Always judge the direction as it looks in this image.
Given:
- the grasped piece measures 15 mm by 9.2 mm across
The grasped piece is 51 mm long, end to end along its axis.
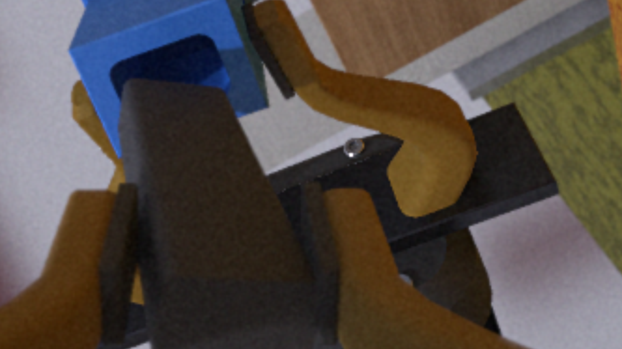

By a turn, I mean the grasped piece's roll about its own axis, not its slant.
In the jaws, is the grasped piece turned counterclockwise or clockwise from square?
clockwise
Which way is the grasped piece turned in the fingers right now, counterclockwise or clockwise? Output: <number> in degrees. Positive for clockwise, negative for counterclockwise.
9.8
